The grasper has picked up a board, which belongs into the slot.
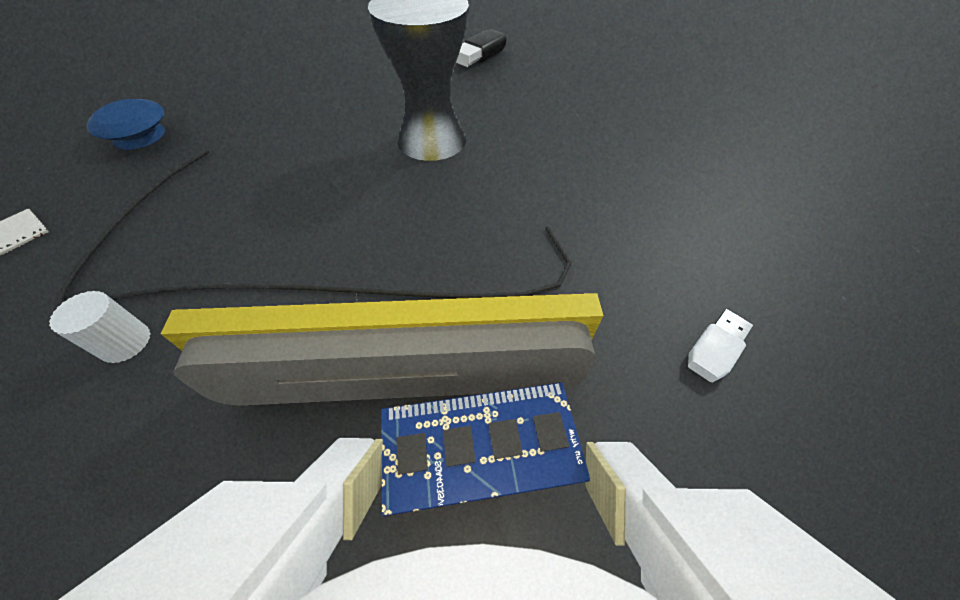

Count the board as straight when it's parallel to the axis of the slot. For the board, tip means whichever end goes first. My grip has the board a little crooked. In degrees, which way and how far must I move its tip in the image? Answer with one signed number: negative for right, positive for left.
-5°
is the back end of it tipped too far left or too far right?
right
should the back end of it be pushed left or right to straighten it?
left
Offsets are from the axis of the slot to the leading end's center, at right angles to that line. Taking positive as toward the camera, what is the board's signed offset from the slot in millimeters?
+6 mm
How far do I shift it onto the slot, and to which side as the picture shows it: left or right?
35 mm to the left
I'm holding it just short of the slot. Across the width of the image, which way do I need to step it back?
To the left.
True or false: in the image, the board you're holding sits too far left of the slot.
False
